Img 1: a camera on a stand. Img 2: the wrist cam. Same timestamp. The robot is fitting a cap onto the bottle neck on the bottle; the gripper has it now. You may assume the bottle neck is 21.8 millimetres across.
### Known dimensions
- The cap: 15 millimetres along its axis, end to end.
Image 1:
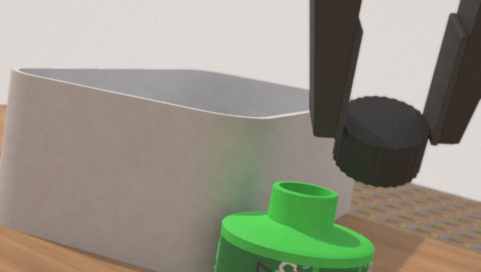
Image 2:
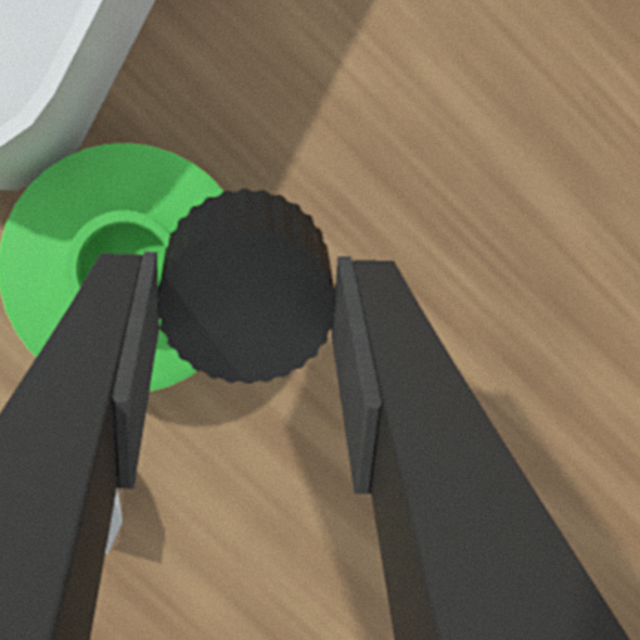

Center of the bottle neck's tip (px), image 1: (306, 189)
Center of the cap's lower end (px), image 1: (376, 159)
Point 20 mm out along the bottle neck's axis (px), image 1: (316, 129)
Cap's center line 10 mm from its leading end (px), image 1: (381, 135)
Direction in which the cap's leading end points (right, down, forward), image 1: [-0.09, 0.80, 0.60]
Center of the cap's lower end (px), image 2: (246, 265)
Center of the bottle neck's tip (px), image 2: (124, 269)
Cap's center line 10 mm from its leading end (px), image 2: (246, 293)
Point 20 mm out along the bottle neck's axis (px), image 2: (121, 268)
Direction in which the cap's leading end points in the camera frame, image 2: [0.00, -0.51, 0.86]
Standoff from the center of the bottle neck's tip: 13.0 mm
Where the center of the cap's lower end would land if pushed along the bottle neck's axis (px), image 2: (239, 265)
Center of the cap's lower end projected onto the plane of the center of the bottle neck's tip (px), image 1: (368, 197)
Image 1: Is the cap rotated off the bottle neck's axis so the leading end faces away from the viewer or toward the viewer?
Away
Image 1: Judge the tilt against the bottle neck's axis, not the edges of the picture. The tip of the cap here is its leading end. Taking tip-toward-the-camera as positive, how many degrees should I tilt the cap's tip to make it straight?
29 degrees
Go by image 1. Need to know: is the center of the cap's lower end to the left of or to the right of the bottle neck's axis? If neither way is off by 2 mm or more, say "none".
Right
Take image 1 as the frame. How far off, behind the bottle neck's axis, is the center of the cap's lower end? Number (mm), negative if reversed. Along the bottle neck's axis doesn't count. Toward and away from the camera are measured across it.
5.8
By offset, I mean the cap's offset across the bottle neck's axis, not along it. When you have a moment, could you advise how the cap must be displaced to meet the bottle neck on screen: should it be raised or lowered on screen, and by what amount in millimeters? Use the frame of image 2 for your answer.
Lowered, 0.7 mm
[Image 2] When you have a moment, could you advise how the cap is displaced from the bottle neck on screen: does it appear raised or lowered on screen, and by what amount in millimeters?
Raised, 0.7 mm
